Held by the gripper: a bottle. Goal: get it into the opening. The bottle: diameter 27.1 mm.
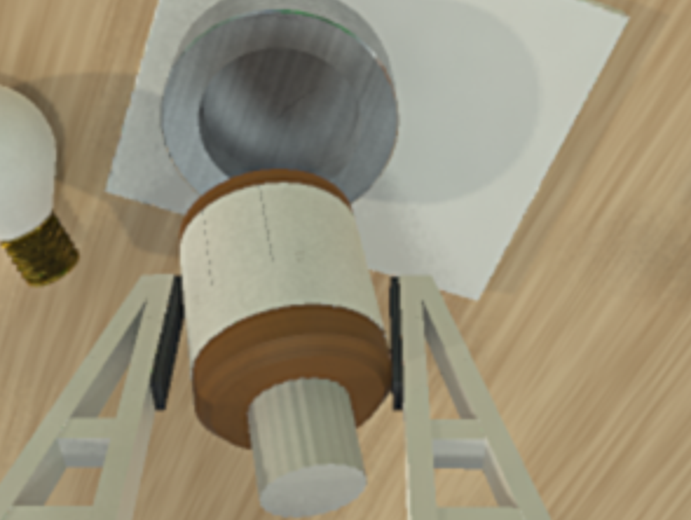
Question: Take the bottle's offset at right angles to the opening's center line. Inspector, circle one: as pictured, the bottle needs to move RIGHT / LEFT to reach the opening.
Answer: Right
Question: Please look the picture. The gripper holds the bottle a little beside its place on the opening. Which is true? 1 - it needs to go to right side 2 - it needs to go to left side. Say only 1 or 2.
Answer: 1
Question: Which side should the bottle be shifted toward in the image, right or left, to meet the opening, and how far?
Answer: Right, 1 mm
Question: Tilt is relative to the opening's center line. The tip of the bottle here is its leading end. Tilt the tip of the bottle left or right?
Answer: Right
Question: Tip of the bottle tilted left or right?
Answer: Left
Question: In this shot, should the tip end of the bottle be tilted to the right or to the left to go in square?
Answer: It should be tilted to the right.
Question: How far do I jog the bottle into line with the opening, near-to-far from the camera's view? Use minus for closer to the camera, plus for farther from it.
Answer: -5 mm
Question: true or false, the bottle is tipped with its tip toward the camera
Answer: true
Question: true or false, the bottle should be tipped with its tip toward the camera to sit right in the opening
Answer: false
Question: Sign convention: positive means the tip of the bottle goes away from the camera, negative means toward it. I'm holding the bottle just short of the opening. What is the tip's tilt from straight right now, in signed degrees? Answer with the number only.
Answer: -16
